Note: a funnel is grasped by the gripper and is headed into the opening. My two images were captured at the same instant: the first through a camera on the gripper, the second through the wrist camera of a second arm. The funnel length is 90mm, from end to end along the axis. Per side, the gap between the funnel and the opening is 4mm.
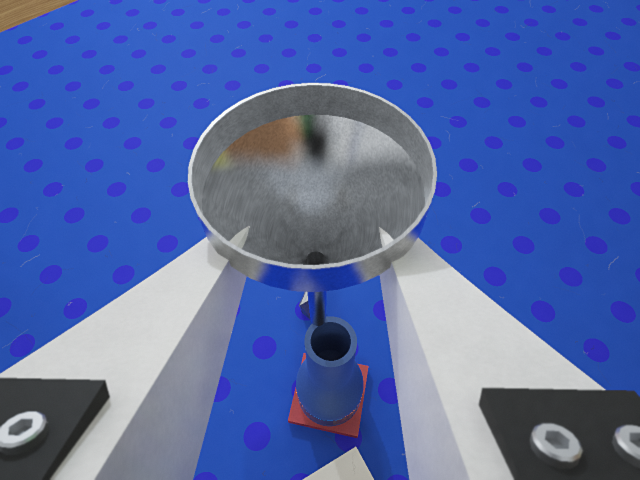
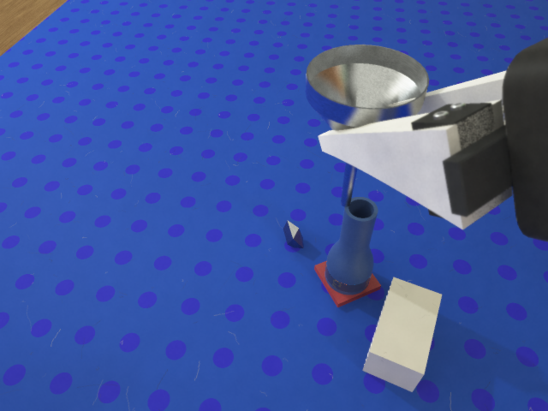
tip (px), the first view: (318, 318)
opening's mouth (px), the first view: (330, 340)
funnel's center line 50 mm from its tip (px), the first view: (315, 252)
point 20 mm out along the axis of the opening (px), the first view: (331, 320)
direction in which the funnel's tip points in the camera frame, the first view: [0.02, 0.56, 0.83]
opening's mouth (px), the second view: (361, 208)
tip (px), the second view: (345, 203)
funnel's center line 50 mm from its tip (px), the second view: (355, 140)
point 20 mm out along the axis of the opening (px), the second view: (366, 185)
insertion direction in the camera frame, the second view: [0.02, 0.67, 0.74]
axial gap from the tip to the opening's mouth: 0 mm
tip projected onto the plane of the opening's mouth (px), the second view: (345, 203)
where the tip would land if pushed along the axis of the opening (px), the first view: (318, 319)
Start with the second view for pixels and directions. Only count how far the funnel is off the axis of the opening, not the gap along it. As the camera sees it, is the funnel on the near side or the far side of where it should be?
the far side
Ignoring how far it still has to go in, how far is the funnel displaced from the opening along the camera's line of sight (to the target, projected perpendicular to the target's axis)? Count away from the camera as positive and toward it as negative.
+2 mm
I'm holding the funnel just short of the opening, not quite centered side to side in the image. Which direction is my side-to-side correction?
Rightward.
